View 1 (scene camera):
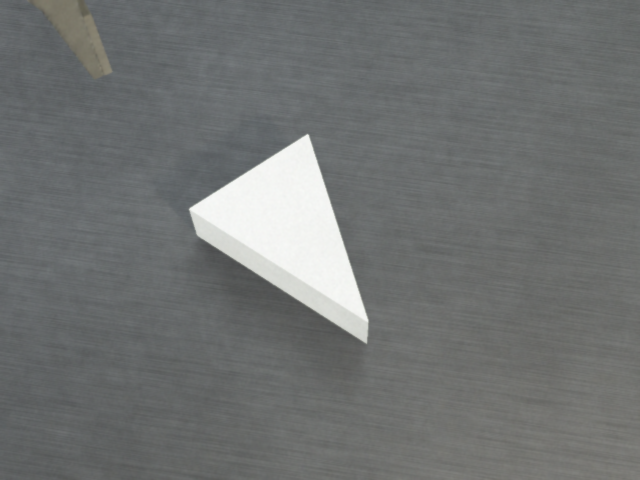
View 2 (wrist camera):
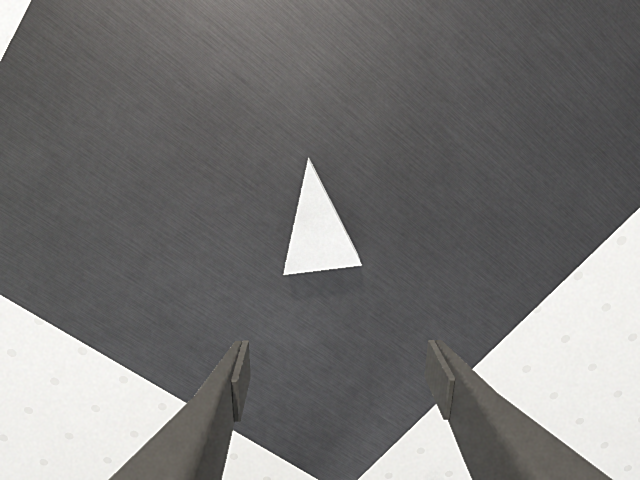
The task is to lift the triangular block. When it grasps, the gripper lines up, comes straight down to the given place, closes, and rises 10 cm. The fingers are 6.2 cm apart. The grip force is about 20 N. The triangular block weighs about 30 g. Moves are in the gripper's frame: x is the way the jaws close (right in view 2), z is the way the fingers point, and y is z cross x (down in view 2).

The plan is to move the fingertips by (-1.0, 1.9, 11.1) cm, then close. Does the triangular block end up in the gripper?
No.

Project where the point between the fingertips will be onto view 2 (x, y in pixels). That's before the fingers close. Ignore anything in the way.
(309, 281)

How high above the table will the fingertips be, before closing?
1.2 cm

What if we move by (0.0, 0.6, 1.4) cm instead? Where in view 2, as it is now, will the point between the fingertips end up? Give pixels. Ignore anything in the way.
(335, 351)

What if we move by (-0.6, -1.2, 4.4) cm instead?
(320, 277)
